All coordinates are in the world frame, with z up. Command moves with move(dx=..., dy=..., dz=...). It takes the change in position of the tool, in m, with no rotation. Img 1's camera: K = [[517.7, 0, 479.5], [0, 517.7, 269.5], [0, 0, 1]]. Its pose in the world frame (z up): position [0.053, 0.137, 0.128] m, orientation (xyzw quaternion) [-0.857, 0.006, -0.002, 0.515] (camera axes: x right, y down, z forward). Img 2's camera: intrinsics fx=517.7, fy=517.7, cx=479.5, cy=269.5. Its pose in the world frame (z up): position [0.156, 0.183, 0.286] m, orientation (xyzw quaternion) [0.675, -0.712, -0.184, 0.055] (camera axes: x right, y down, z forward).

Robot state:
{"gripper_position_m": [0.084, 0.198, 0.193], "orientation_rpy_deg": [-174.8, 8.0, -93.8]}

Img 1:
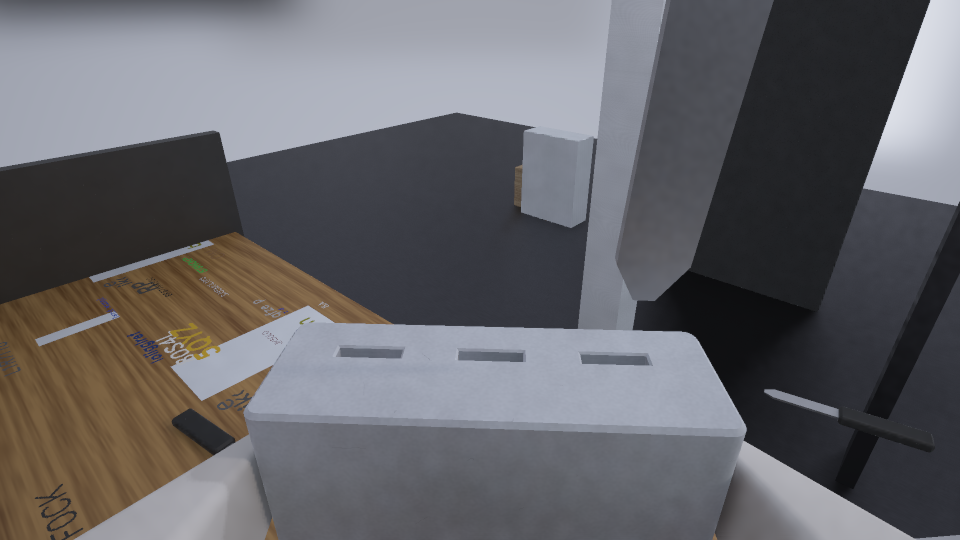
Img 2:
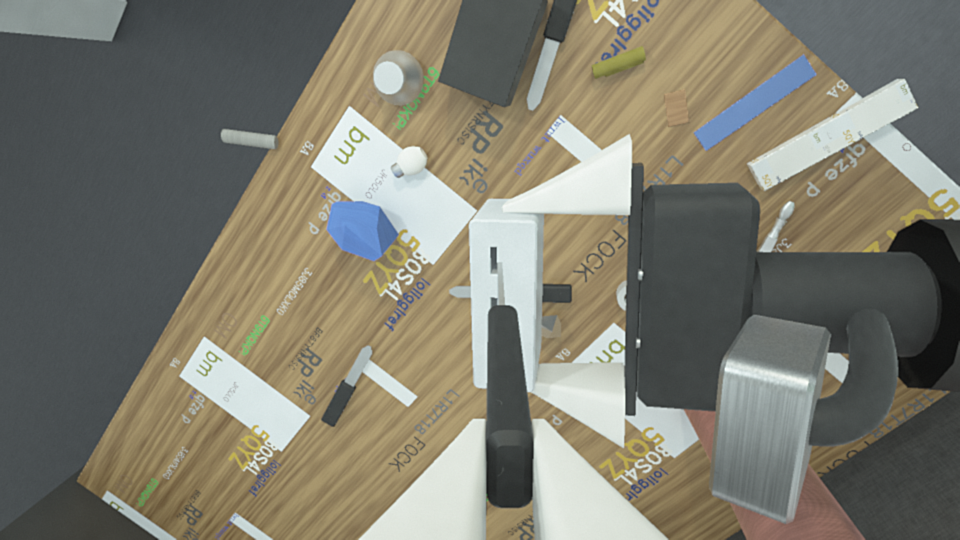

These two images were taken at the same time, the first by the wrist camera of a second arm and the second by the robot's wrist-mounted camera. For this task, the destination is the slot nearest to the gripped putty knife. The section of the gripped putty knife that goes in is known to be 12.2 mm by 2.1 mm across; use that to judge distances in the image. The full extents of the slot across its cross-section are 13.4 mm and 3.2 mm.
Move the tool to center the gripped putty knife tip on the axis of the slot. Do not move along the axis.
move(dx=-0.002, dy=0.005, dz=0.000)
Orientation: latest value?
[-174.8, 8.0, -93.8]
